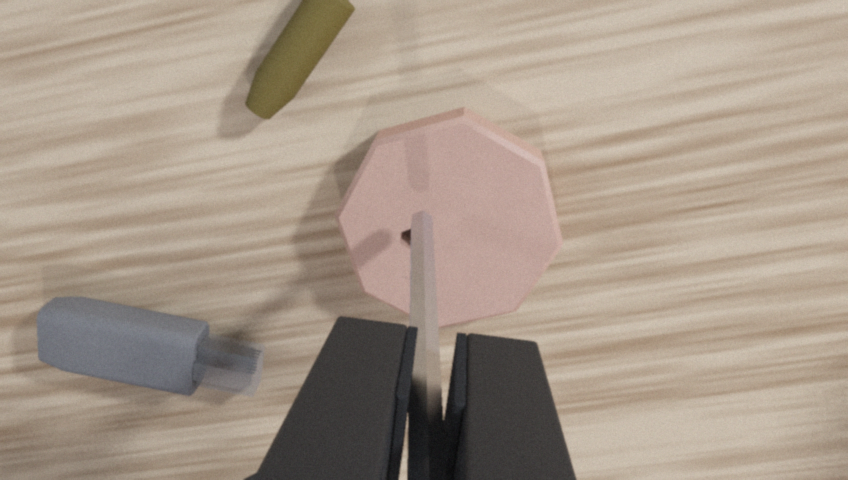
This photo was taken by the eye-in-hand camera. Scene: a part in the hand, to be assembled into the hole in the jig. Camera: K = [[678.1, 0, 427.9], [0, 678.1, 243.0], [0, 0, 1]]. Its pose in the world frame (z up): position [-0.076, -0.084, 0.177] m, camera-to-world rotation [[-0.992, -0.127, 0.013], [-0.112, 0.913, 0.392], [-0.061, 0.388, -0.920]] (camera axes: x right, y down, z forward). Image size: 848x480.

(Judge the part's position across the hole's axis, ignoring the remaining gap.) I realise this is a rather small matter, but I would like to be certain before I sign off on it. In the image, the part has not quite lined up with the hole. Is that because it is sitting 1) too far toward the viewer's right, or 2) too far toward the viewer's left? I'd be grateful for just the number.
1
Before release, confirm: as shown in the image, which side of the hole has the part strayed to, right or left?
Right
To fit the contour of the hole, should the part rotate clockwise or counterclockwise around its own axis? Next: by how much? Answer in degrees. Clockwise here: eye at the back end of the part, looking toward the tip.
0°
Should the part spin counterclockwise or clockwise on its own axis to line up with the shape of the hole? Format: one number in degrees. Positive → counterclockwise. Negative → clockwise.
0
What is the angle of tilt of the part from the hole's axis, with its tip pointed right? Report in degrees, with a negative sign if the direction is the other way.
-5
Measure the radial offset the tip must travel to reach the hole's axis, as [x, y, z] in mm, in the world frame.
[2.2, 7.3, 0.0]
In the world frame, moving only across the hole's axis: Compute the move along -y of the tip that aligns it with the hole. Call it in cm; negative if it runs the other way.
-0.73
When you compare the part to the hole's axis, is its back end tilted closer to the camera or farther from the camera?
farther
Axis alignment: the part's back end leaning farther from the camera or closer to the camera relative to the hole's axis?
farther
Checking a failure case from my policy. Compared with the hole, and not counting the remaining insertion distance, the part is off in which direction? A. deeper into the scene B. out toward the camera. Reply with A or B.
B
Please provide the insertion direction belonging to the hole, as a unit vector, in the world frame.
[0.00, 0.00, -1.00]
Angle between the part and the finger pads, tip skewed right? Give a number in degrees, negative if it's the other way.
-5
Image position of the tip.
(421, 220)
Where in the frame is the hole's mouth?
(410, 238)
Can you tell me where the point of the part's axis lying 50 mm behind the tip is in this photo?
(424, 364)
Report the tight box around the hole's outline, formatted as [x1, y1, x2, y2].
[399, 228, 420, 249]
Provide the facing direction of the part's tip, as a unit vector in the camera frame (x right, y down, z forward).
[-0.02, -0.43, 0.90]
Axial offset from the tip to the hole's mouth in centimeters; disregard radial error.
0.68 cm
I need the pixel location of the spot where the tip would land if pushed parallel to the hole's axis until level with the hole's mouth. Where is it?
(423, 209)
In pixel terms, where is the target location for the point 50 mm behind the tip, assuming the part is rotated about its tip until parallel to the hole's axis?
(396, 348)
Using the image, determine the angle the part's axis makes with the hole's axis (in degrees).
5°
